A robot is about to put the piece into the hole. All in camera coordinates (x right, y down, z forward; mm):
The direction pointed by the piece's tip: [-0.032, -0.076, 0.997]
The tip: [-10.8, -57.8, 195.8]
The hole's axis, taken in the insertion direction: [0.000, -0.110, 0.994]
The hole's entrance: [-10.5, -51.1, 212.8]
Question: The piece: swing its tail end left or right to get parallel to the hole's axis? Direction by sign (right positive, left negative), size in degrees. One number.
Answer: -1.9
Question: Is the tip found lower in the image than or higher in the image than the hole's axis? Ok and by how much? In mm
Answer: 8.5 mm higher
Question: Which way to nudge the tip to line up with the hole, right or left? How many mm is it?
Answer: 0.3 mm right
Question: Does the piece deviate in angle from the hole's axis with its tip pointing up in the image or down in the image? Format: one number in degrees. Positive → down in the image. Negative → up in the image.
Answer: 1.9
